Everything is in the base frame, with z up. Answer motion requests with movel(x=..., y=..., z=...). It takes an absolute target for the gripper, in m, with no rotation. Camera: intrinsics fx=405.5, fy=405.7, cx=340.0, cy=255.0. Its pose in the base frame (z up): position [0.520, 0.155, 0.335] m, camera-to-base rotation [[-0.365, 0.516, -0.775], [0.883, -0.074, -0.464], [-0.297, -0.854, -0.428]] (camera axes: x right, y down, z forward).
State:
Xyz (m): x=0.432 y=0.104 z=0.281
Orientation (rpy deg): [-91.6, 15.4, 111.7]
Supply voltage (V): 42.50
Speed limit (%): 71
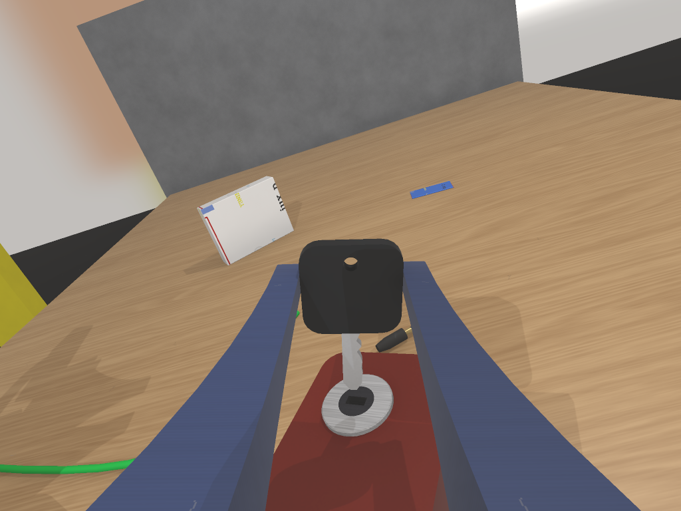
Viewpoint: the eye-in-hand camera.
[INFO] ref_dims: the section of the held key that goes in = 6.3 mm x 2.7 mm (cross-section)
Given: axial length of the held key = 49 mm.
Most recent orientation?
[-91.6, 15.4, 111.7]
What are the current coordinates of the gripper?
x=0.432 y=0.104 z=0.281
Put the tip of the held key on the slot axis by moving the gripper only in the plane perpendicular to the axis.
movel(x=0.430, y=0.101, z=0.281)
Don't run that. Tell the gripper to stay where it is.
movel(x=0.432, y=0.104, z=0.281)
